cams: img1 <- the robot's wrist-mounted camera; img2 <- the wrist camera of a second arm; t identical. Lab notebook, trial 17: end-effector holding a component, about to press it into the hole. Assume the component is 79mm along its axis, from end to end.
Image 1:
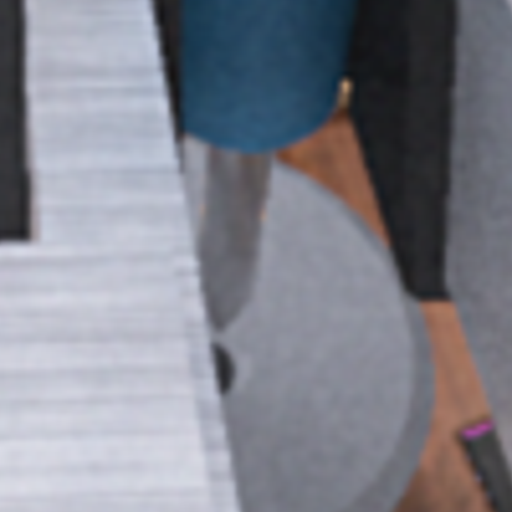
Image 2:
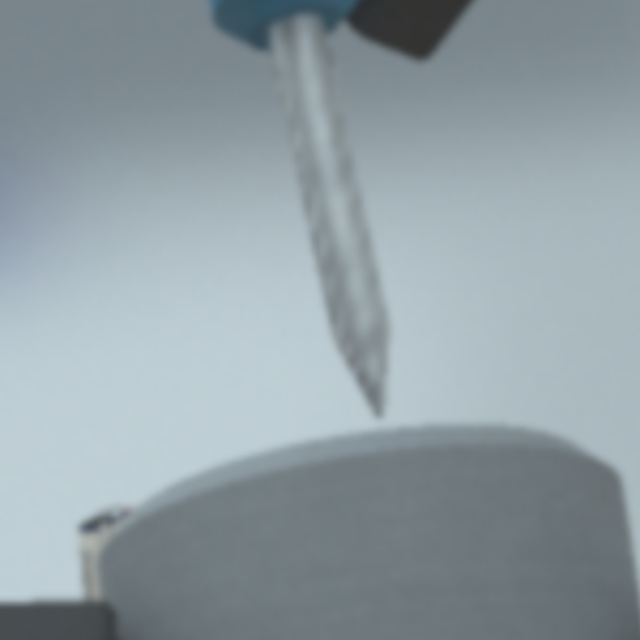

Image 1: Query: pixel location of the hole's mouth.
(203, 362)
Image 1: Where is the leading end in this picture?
(220, 328)
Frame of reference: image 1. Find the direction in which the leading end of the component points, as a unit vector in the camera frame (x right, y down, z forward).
[0.04, 0.59, 0.81]
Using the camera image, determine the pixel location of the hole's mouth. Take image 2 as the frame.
(384, 500)
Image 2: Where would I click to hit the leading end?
(380, 416)
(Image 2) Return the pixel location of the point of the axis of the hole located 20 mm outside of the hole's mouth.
(343, 214)
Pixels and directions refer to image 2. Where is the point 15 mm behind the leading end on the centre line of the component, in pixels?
(332, 201)
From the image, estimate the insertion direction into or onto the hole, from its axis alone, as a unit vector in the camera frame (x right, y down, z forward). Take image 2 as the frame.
[0.12, 0.98, -0.14]
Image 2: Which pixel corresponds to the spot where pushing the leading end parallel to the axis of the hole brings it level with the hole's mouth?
(391, 499)
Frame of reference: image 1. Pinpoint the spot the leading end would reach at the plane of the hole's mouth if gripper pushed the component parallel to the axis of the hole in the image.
(207, 368)
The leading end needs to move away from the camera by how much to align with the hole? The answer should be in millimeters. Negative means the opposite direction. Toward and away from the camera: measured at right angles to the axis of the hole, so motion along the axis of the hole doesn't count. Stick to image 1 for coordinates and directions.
0.3
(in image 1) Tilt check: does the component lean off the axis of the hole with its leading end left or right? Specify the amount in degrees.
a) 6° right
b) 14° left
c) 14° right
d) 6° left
a
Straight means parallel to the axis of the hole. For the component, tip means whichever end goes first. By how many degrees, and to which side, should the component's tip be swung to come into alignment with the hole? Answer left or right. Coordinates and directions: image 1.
6 degrees, left
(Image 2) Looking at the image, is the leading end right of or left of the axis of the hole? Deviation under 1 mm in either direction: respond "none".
none
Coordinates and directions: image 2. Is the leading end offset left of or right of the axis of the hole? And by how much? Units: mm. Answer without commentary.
Right, 0.5 mm
